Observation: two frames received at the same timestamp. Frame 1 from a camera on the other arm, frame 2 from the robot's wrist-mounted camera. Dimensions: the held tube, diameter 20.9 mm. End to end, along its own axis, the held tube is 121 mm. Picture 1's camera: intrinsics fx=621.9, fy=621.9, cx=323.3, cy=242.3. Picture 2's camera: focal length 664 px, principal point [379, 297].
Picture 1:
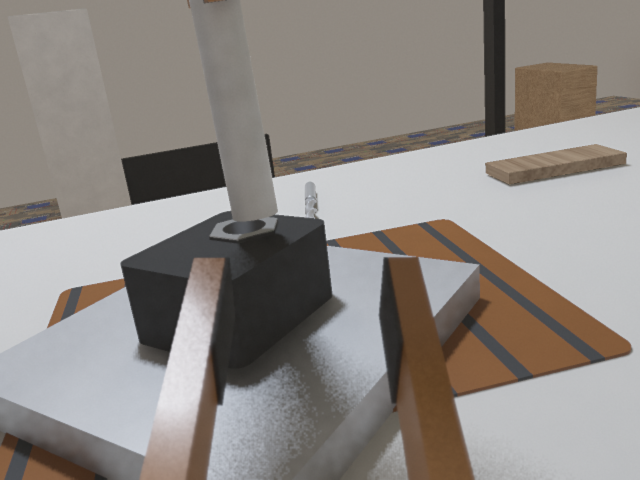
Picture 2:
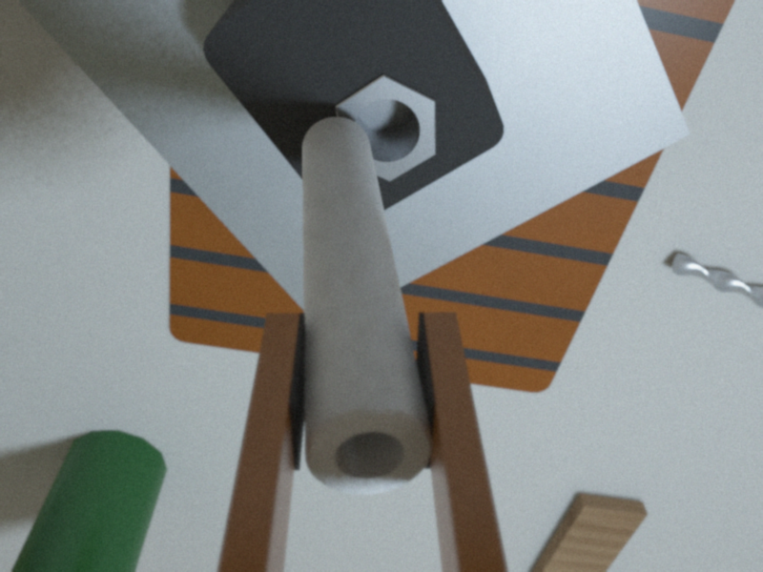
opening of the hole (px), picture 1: [244, 226]
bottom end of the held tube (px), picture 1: [255, 215]
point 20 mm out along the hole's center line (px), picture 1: [237, 186]
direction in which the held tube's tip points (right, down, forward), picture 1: [0.15, 0.95, 0.27]
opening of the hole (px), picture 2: [386, 131]
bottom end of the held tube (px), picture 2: [336, 149]
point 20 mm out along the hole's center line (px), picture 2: [387, 158]
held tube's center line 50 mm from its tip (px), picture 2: [345, 232]
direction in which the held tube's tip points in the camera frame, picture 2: [-0.10, -0.59, 0.80]
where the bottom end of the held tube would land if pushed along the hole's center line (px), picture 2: [338, 137]
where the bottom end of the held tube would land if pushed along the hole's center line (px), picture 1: [258, 234]
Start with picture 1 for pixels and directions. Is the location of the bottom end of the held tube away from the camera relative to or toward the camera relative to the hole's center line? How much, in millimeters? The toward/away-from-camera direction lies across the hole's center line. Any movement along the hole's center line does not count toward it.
toward, 15 mm
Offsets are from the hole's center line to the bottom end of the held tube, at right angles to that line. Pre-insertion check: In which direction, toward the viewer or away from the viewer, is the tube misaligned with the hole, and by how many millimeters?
Toward the viewer, 15 mm
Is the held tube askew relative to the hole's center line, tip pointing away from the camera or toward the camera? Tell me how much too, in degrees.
toward, 5 degrees
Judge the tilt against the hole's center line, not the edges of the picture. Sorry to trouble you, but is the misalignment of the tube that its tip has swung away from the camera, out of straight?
No
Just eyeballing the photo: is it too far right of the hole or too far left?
It's too far right.
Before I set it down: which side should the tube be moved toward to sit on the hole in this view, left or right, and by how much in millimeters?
Left, 6 millimeters
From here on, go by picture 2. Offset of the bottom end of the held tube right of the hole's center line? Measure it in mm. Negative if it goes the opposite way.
-15
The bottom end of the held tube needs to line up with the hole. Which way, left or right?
right
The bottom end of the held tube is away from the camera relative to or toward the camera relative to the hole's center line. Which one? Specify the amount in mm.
away, 3 mm
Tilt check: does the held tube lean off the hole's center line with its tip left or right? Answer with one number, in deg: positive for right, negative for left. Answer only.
-6
